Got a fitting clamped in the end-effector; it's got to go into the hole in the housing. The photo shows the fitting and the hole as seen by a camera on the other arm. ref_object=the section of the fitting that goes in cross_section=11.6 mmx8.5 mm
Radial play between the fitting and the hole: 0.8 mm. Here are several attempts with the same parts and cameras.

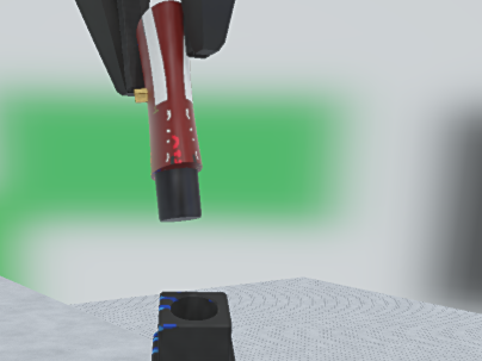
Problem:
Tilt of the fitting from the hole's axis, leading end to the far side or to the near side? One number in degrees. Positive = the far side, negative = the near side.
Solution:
-20

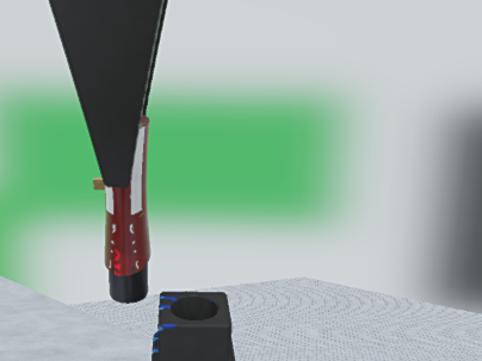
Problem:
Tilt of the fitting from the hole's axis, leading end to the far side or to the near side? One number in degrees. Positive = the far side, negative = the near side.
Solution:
0

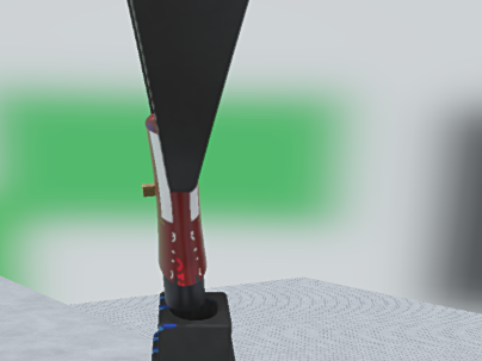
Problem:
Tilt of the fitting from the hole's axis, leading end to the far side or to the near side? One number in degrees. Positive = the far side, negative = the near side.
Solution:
2

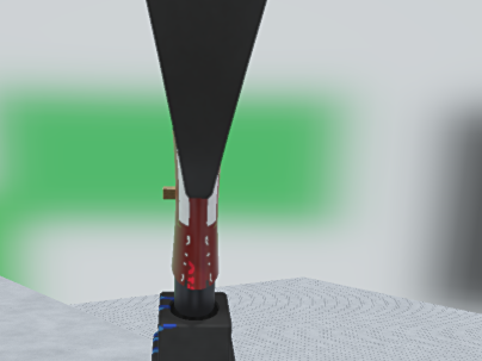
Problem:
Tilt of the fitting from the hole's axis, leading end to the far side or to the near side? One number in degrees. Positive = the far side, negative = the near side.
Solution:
0

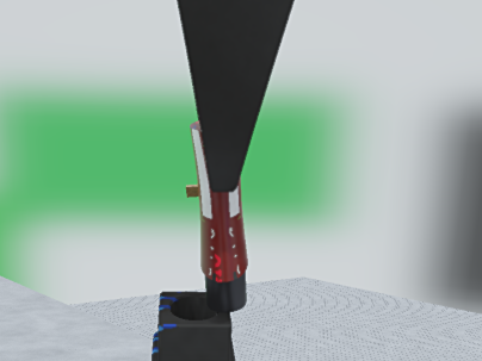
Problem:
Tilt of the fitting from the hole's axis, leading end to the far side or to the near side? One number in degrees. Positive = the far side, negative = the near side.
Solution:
-3

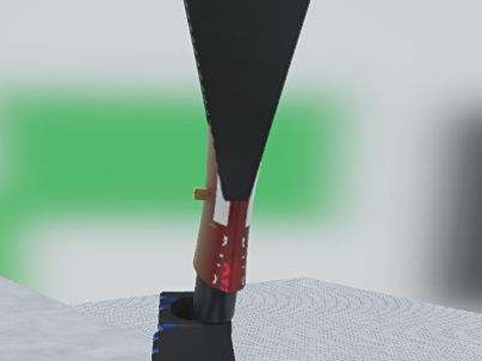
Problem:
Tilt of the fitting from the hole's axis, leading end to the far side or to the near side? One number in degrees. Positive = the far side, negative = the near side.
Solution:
-4

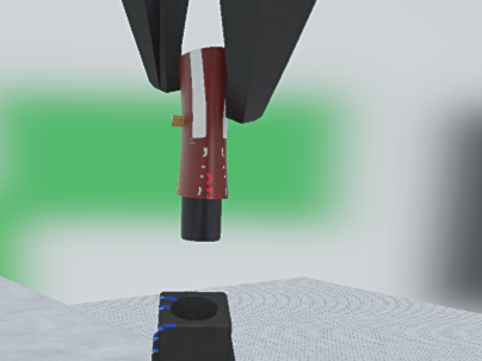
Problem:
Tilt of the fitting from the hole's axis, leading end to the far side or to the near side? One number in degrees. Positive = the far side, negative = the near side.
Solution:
-12

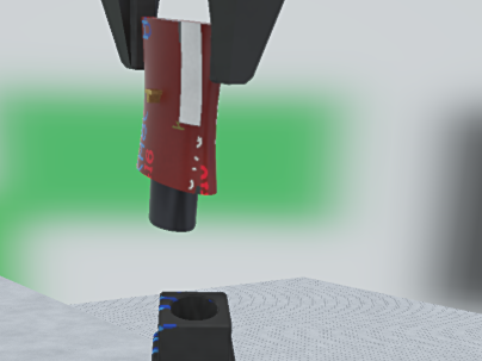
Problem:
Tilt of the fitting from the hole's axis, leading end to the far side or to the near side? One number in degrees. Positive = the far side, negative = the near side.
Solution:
0
